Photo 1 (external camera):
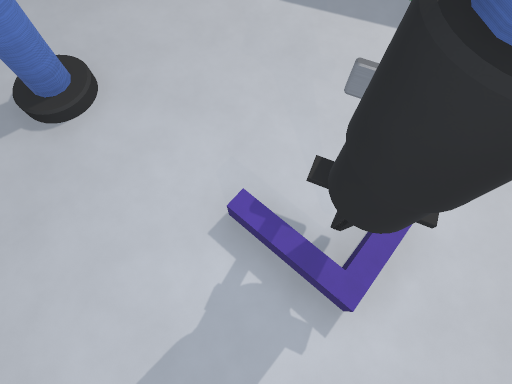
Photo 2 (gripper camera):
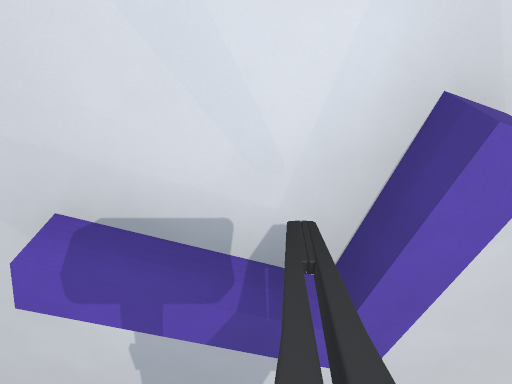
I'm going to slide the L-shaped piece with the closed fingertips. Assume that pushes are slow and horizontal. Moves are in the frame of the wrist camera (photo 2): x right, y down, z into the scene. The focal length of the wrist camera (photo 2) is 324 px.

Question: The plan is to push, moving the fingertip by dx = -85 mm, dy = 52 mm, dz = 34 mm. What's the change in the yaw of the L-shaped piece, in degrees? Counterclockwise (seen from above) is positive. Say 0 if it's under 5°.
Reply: 26
